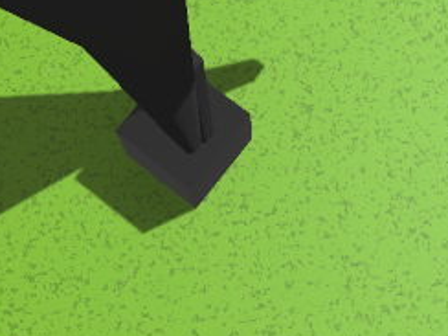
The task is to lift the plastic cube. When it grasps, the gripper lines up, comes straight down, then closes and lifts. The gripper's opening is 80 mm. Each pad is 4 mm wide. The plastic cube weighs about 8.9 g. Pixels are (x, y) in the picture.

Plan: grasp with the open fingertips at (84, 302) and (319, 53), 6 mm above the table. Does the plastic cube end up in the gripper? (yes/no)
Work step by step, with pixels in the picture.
Way in: clear.
The fingers overlap it by 15 mm from their tips.
Width at the pads: 20 mm
Once gripped, the pads press on it head-on.
Weight: about 8.9 g
Center of mass: (186, 135), 10 mm horizontally from the middle of where it's gripped
The pads can hold that.
Answer: yes
